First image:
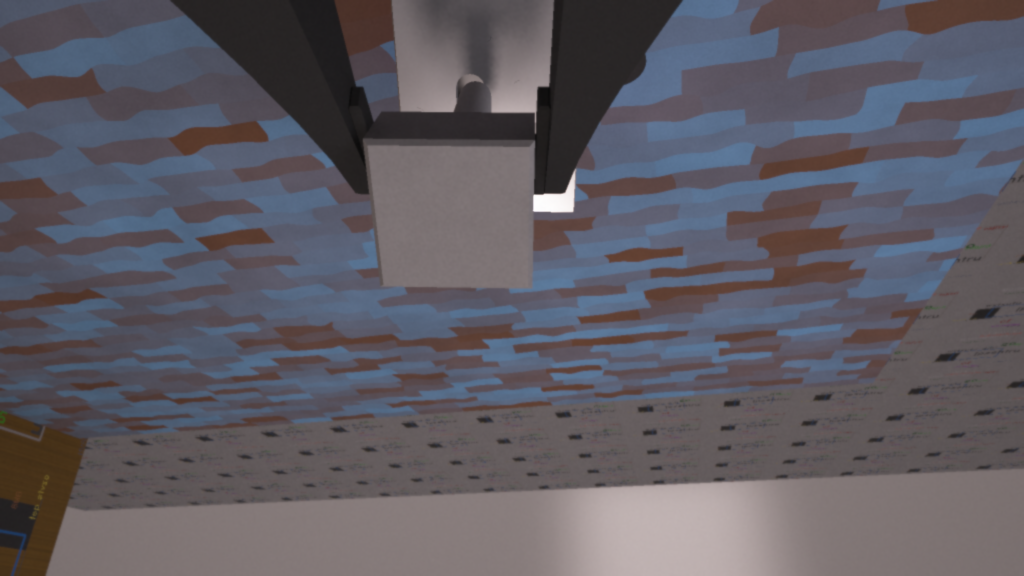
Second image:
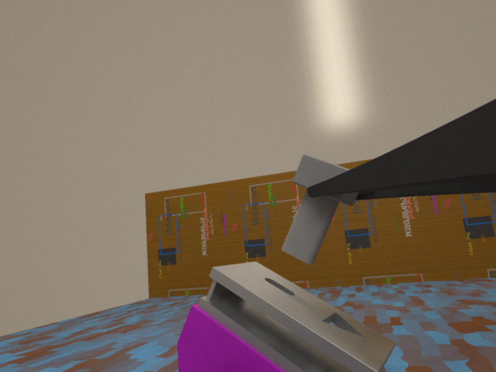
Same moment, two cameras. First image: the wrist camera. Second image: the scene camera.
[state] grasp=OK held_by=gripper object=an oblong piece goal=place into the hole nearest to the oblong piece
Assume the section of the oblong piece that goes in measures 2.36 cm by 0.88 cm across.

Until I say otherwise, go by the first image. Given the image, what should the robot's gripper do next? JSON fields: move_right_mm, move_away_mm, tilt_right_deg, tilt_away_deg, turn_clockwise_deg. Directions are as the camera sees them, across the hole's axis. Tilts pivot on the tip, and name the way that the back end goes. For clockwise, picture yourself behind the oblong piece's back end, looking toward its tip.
{"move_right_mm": -2.1, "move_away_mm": 4.7, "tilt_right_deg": 2, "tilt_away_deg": 0, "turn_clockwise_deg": 0}

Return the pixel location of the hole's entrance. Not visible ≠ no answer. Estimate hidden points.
[471, 112]

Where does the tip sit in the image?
[476, 123]

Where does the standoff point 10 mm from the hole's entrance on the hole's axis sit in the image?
[469, 121]

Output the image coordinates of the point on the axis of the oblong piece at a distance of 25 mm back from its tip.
[468, 153]

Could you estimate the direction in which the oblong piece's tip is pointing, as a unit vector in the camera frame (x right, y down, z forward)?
[0.03, -0.51, 0.86]

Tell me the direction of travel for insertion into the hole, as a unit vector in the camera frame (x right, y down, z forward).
[0.00, -0.51, 0.86]

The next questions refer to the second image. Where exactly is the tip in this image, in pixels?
[296, 256]

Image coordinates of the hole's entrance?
[279, 286]

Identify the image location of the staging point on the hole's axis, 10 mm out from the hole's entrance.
[285, 273]

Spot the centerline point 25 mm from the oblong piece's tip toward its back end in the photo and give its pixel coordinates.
[311, 222]

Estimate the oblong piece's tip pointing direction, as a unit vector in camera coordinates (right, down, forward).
[-0.38, 0.92, 0.07]

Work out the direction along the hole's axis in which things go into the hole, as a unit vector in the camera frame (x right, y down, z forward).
[-0.36, 0.93, 0.09]

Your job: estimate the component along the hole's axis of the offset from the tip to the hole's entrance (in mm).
24.7

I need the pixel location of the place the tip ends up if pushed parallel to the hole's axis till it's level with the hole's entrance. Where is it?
[282, 290]

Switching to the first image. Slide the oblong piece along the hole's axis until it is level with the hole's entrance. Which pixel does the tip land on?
[480, 99]
